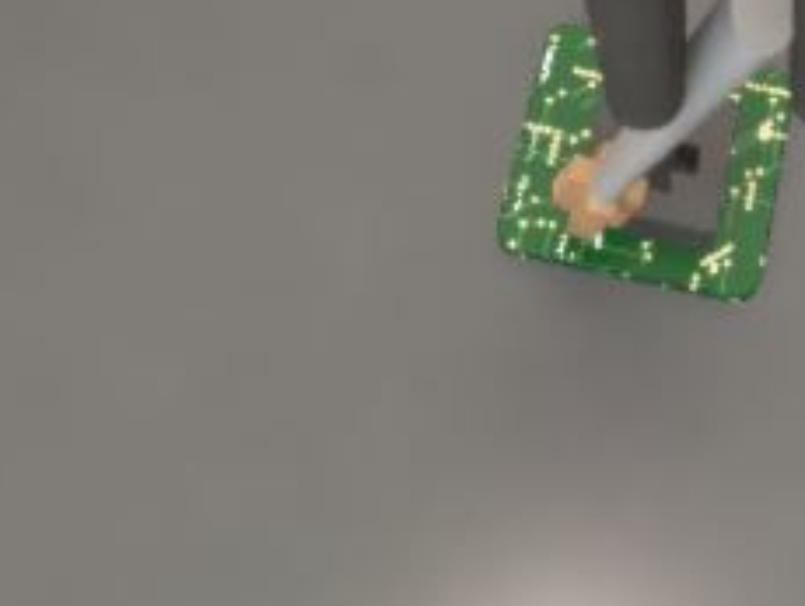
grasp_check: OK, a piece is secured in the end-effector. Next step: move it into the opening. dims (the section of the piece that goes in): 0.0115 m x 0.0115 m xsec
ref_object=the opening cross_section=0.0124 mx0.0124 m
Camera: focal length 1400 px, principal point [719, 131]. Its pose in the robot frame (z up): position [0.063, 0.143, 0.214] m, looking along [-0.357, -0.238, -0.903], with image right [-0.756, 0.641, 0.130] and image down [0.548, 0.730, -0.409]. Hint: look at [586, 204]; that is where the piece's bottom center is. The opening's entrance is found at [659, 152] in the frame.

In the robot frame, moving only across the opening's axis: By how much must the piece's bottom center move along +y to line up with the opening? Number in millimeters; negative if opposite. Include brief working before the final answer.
Move right ≈ 9.8 mm, along [-0.67, 0.74, 0.00]
Move farther from the camera ≈ 11.7 mm, along [-0.74, -0.67, 0.00]
y: 9.8 × 0.74 + 11.7 × -0.67 = -0.6 mm
So: -0.6
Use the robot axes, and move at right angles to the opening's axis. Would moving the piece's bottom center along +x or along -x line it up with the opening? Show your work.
Move right ≈ 9.8 mm, along [-0.67, 0.74, 0.00]
Move farther from the camera ≈ 11.7 mm, along [-0.74, -0.67, 0.00]
x: 9.8 × -0.67 + 11.7 × -0.74 = -15.2 mm
So: -x
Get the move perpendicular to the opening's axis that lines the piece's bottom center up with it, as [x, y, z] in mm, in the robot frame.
[-15.3, -0.6, 0.0]
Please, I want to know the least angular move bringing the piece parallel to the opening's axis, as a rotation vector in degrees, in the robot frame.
[9, 12, 0]
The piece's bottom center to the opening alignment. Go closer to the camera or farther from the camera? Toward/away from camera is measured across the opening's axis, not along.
farther
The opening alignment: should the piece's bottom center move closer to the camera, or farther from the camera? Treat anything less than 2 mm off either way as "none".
farther
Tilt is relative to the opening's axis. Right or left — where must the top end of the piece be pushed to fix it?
It must be pushed to the left.
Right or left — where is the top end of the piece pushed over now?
It is pushed over to the right.
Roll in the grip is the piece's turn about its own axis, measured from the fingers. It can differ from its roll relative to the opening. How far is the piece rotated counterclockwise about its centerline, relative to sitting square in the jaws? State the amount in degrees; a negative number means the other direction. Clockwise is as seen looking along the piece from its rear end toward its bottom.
-11
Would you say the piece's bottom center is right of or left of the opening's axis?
left
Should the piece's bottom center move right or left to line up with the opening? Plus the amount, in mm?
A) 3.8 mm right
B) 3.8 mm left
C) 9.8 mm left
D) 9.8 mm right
D
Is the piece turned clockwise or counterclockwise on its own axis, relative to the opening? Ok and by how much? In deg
2° clockwise
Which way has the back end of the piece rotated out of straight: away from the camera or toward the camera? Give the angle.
Away from the camera, 3°
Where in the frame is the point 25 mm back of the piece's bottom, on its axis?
[642, 141]
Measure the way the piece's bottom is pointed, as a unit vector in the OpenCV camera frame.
[-0.39, 0.39, 0.83]
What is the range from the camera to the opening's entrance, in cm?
22.1 cm
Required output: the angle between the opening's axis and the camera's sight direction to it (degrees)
24
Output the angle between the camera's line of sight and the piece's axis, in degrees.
28
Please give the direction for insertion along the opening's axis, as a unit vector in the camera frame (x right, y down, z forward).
[-0.13, 0.41, 0.90]
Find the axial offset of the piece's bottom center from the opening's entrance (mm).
2.2
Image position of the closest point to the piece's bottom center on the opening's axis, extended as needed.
[660, 146]
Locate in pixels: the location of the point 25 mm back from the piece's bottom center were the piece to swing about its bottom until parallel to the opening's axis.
[594, 138]
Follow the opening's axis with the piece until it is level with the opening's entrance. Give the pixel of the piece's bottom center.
[585, 210]
